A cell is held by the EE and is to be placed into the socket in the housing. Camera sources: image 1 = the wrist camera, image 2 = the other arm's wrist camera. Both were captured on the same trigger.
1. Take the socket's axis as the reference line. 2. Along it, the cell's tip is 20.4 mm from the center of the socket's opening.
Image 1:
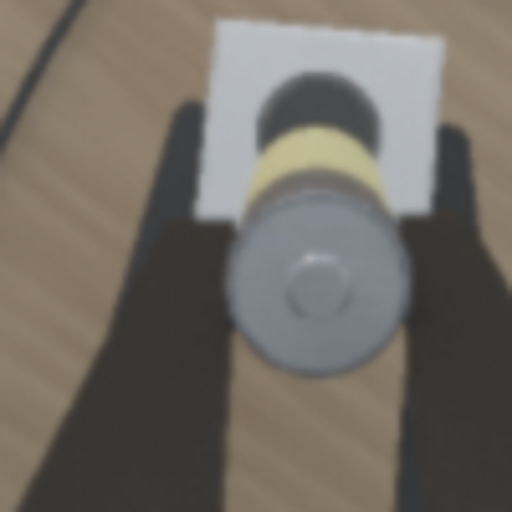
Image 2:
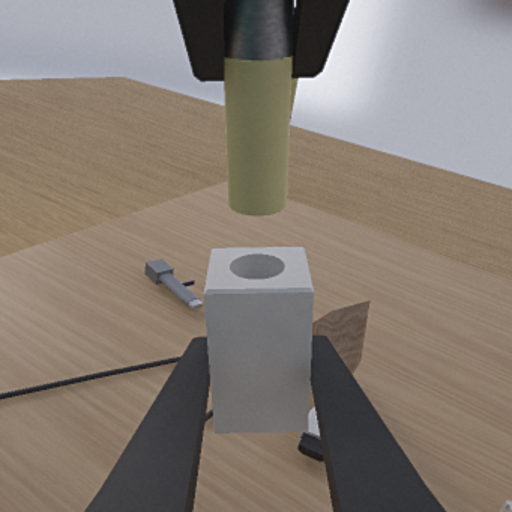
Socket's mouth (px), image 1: (318, 134)
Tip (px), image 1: (316, 194)
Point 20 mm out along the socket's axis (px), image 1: (318, 133)
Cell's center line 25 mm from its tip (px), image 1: (316, 232)
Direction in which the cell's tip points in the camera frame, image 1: [-0.02, 0.05, 1.00]
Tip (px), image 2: (257, 203)
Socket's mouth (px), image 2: (257, 266)
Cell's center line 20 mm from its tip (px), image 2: (257, 121)
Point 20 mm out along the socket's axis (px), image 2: (255, 196)
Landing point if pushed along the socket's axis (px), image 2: (258, 277)
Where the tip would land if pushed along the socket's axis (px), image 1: (316, 189)
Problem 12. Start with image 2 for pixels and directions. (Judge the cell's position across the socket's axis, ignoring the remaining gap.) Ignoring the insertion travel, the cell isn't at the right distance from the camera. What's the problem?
It's too close to the camera.
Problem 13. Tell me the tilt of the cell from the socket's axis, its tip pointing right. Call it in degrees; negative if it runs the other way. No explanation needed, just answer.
-1.0
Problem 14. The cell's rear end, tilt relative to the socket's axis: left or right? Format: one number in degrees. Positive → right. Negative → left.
1.0
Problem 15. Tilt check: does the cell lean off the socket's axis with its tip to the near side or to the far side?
Far side
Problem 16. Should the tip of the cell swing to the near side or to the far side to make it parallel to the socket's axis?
Near side
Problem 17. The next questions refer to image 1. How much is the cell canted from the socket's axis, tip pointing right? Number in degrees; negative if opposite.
-0.4
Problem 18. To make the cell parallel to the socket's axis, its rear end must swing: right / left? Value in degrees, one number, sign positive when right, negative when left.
-0.4
